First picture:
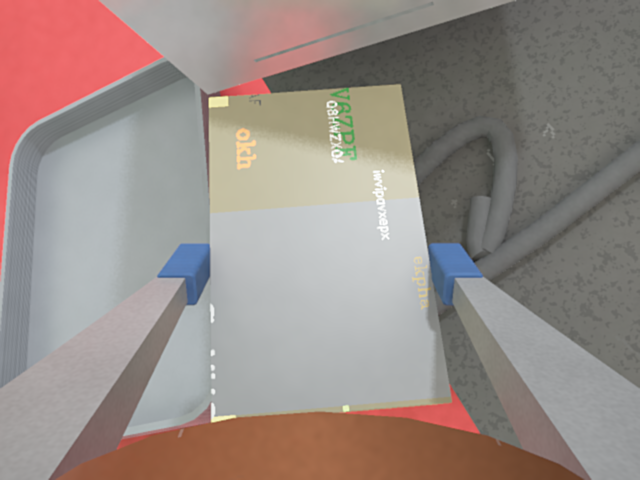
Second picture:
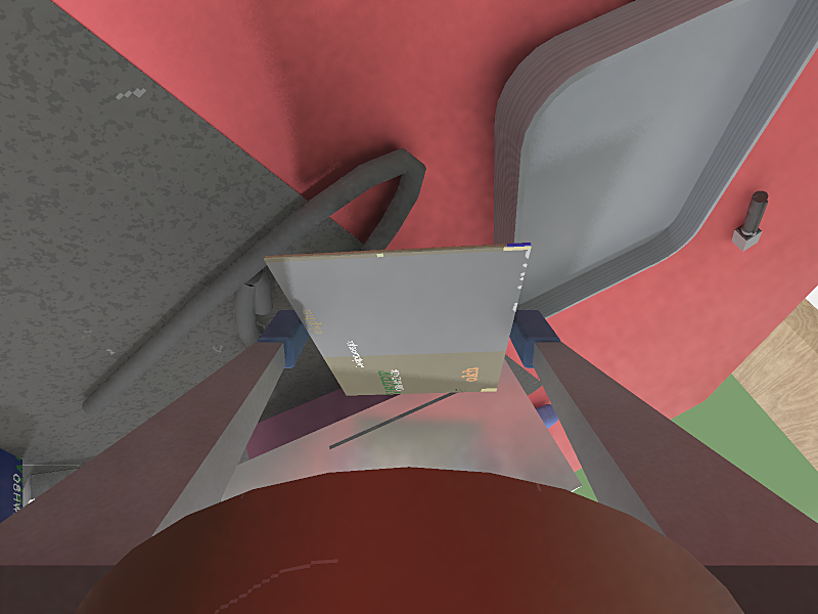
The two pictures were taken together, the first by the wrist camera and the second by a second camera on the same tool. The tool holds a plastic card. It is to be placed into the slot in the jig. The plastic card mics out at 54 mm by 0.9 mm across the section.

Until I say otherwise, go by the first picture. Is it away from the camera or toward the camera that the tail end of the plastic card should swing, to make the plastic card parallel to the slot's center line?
Away

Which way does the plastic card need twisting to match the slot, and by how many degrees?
Counterclockwise, 24°

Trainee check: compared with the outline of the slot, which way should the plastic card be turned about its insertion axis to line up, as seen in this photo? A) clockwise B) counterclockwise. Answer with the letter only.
B

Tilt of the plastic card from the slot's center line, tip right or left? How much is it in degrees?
Left, 4°

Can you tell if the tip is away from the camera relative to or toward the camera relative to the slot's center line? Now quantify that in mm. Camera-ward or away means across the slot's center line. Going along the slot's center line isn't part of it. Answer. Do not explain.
Away, 4.3 mm
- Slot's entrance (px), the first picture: (337, 34)
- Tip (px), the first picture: (305, 91)
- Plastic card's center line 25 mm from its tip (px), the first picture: (311, 170)
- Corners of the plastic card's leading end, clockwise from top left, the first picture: (213, 96), (395, 84), (395, 86), (214, 98)
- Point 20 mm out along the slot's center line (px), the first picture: (339, 95)
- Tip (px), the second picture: (420, 392)
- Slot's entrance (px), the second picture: (396, 418)
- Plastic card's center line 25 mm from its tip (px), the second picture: (415, 366)
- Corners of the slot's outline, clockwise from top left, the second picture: (331, 445), (456, 389), (457, 392), (332, 448)
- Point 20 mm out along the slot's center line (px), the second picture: (393, 400)
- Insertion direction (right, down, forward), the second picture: [0.02, 0.52, 0.85]
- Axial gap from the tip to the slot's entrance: 15.5 mm
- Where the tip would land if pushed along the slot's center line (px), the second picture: (420, 406)
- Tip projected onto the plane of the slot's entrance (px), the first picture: (304, 45)
